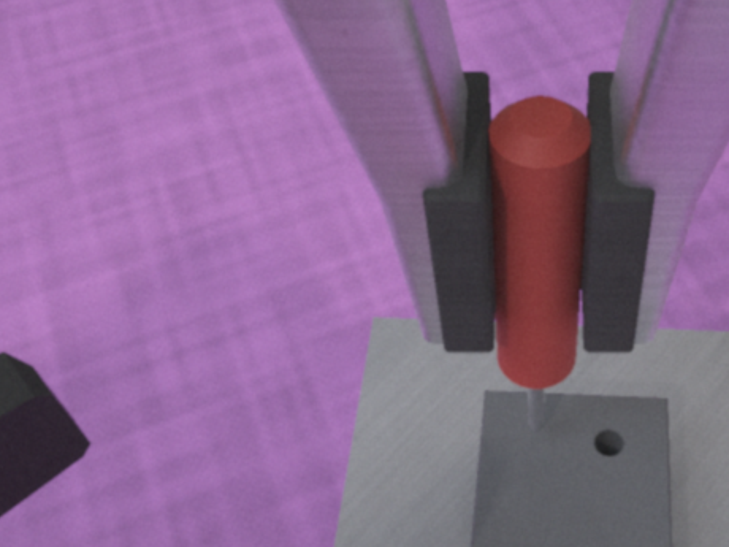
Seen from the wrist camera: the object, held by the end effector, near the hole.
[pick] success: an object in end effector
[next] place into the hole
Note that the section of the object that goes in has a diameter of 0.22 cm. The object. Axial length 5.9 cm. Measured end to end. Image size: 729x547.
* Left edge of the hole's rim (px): (594, 441)
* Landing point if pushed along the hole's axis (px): (535, 437)
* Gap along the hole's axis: 1.5 mm
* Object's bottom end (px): (535, 432)
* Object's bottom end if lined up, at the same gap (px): (609, 437)
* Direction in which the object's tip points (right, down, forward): [-0.01, 0.64, 0.77]
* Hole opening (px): (609, 442)
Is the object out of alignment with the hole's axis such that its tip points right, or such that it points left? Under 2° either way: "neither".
neither
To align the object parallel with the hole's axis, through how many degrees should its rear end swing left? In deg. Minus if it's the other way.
0
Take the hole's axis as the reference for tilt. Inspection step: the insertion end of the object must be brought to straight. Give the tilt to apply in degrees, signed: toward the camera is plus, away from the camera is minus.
-3°
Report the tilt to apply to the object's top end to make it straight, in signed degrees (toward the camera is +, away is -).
+3°
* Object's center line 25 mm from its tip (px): (537, 326)
